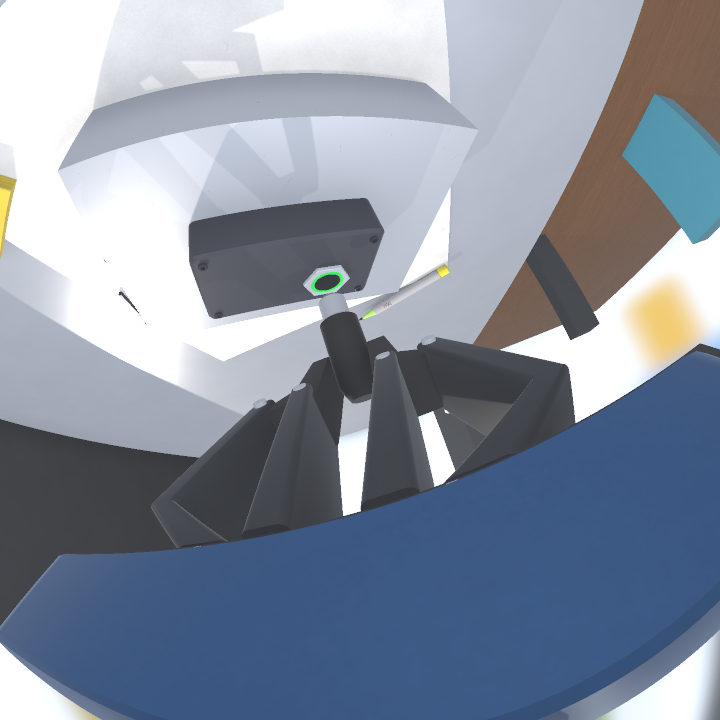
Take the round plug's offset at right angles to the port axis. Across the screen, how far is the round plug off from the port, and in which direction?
1 mm to the left

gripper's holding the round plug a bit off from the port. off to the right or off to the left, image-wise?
to the left

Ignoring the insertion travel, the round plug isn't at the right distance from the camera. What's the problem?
It's too close to the camera.

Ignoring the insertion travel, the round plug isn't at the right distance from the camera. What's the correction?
Move it farther from the camera.

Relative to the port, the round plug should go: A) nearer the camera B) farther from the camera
B
